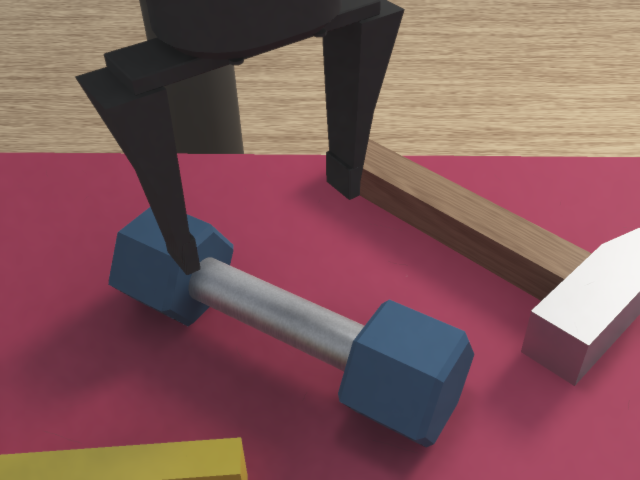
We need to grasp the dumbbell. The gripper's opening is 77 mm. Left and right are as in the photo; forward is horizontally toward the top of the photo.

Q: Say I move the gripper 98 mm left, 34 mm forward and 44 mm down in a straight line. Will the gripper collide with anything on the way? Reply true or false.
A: true
